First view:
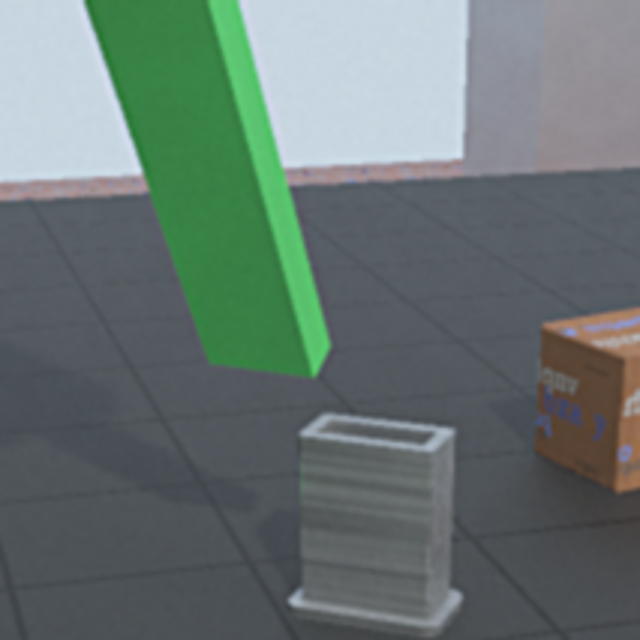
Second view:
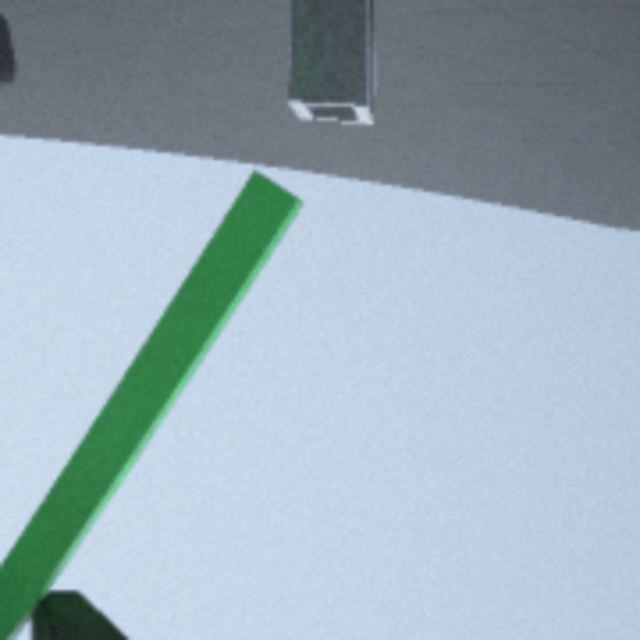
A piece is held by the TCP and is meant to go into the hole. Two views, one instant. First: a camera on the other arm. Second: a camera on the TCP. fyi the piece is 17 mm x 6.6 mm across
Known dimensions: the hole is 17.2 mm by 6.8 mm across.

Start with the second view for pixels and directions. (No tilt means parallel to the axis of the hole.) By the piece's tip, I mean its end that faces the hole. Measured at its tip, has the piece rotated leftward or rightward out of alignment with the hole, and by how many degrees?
Rightward, 29°

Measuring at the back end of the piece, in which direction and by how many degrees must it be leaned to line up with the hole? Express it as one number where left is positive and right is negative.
-29°

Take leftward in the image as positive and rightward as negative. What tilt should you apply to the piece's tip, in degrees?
29°

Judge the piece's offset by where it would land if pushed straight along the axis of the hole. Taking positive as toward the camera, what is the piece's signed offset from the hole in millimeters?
+15 mm

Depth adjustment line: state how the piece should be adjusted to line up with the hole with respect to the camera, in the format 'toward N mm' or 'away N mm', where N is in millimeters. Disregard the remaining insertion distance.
away 15 mm

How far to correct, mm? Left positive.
-7 mm

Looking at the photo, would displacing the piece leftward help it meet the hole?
No

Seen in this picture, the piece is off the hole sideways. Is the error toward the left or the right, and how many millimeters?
Toward the left, 7 mm

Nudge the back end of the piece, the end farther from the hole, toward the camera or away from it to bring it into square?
Toward the camera
